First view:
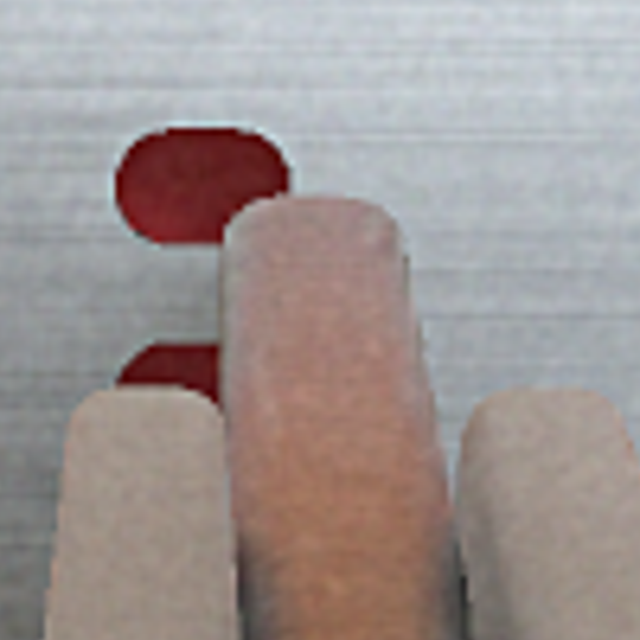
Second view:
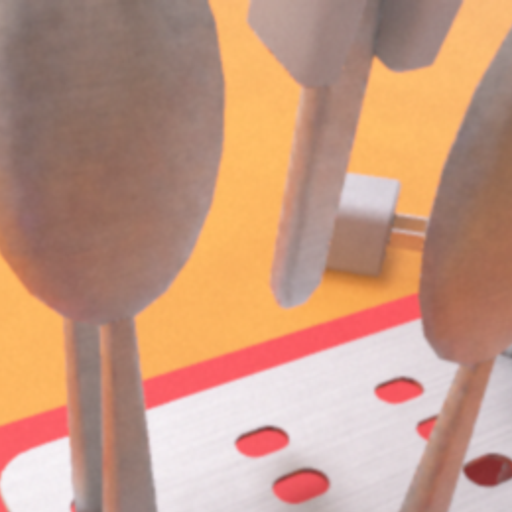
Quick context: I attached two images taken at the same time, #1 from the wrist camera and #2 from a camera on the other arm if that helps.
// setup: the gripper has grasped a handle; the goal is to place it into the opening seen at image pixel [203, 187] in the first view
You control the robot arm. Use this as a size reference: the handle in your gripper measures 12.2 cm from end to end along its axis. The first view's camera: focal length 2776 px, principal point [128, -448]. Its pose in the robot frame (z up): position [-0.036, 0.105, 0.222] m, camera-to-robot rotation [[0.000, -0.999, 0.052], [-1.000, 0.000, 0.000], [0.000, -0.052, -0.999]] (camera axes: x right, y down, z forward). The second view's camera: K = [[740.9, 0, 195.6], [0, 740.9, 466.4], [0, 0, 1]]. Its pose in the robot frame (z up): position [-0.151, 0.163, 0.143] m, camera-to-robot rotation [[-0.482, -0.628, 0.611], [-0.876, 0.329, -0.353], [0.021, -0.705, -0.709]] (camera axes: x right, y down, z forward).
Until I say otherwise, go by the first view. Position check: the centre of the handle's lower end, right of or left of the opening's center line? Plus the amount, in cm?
0.49 cm right
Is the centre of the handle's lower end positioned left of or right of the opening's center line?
Right
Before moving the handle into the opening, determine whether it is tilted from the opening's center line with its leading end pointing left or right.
Right
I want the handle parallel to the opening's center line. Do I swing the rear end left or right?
Right
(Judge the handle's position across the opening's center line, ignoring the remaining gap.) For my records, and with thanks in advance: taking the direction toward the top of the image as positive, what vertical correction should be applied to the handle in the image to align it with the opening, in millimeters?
-3.0 mm
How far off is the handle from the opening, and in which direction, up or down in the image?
3.0 mm up
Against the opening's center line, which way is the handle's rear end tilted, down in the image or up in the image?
Down
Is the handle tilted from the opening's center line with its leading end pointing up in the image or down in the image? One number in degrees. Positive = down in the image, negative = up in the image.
-8
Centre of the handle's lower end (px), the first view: [311, 225]
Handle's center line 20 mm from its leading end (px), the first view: [325, 368]
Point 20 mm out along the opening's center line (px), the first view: [213, 251]
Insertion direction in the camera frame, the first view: [0.00, 0.05, 1.00]
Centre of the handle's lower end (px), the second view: [291, 300]
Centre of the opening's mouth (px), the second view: [262, 441]
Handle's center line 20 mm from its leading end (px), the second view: [312, 194]
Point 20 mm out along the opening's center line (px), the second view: [272, 356]
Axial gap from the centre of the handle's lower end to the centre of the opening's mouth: 2.82 cm
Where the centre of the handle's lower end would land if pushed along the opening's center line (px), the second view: [275, 424]
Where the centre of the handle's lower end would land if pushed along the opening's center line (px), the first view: [281, 139]
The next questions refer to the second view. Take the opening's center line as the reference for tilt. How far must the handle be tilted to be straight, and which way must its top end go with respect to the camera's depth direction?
7 degrees, top end away from the camera
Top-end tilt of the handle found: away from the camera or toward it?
The top end is tilted 7° toward the camera.
